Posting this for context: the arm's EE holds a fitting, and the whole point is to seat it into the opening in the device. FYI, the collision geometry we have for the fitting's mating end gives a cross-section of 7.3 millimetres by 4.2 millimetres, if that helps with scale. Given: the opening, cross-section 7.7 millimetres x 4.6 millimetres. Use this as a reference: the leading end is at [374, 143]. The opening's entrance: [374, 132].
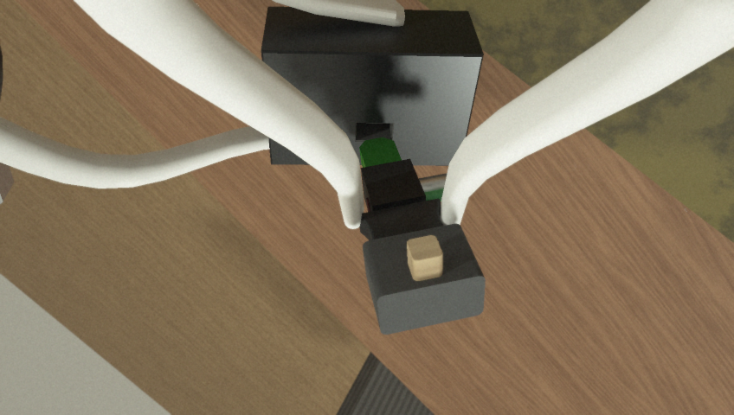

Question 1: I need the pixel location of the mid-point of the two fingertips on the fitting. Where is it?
[401, 215]

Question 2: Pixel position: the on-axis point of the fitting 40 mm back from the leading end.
[422, 278]

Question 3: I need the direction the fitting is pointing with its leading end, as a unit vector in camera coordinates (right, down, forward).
[-0.19, -0.64, 0.75]

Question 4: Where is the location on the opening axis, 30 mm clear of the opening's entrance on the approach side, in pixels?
[383, 235]

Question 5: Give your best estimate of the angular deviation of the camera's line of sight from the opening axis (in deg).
37.5°

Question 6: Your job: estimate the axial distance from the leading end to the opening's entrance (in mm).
1.8 mm

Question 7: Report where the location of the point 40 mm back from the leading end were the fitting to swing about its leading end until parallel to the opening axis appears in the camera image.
[387, 293]

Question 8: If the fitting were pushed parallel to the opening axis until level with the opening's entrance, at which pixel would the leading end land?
[373, 137]

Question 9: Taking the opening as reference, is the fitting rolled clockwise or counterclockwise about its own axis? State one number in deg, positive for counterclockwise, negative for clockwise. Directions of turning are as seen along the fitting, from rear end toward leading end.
+7.3

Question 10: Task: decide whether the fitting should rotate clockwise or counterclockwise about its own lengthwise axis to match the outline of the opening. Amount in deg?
clockwise, 7.3°

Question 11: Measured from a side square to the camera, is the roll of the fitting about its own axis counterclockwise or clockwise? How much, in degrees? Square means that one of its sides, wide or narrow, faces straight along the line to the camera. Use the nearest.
clockwise, 11.5°

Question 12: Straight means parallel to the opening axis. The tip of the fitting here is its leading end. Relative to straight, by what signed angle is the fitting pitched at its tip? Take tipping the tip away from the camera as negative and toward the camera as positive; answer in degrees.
-3.6°

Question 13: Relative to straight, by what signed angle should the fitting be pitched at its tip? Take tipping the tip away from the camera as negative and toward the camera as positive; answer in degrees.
+3.6°

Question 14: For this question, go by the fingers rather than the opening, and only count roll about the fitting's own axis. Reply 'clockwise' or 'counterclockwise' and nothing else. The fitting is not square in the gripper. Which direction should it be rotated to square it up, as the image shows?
clockwise

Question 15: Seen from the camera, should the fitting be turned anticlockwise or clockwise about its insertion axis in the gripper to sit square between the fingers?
Clockwise

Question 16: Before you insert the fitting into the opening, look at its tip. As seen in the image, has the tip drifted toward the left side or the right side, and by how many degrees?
The left side, 8.5 degrees

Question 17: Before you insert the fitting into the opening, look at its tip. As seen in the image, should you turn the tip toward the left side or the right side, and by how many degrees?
The right side, 8.5 degrees

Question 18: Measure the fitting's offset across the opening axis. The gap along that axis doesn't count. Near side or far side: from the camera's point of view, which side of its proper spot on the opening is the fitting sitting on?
Far side

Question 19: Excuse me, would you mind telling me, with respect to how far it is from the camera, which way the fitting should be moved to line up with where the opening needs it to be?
Nearer the camera

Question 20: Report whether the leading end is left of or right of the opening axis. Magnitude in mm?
left, 0.2 mm

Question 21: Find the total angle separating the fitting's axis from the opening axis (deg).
9.3°
